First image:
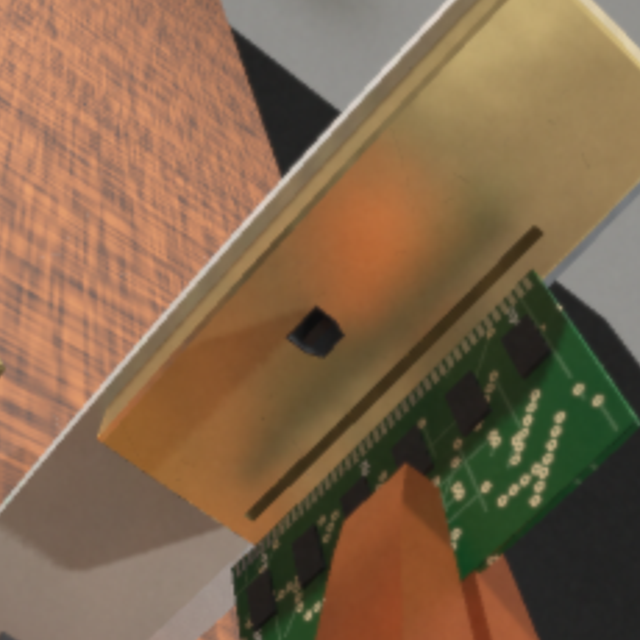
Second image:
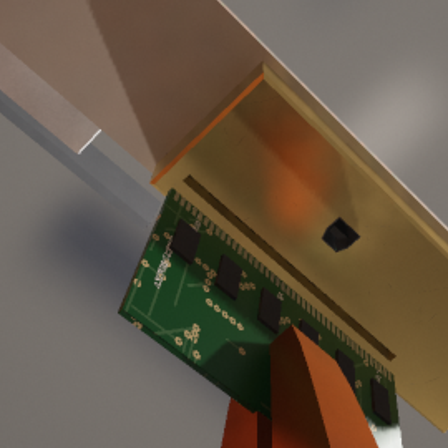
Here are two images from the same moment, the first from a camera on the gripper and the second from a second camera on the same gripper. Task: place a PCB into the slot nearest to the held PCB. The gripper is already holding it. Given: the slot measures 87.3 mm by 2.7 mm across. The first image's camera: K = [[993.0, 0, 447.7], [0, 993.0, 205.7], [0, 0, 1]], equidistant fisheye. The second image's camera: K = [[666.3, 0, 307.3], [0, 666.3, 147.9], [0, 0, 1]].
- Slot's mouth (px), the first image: (384, 385)
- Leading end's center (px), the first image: (373, 432)
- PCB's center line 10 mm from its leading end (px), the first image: (384, 466)
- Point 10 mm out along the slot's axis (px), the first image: (387, 411)
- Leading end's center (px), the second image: (289, 289)
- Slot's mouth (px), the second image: (296, 274)
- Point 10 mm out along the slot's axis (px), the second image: (298, 292)
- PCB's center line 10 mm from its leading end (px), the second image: (287, 314)
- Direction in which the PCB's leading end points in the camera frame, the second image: [0.03, -0.45, 0.89]
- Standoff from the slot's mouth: 12.9 mm
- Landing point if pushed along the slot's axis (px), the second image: (287, 265)
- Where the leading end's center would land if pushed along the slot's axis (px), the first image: (369, 398)

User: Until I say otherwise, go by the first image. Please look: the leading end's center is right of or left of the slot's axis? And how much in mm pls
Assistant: 3.1 mm left

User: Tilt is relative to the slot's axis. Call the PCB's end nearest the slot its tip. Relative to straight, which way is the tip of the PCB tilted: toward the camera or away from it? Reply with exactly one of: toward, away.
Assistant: toward

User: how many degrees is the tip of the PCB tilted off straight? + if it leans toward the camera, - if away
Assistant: +6°

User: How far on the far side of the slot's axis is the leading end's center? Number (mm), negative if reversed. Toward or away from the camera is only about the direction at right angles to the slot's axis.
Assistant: 2.6

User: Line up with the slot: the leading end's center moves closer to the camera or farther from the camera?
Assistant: Closer

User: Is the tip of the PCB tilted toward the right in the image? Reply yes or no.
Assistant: no
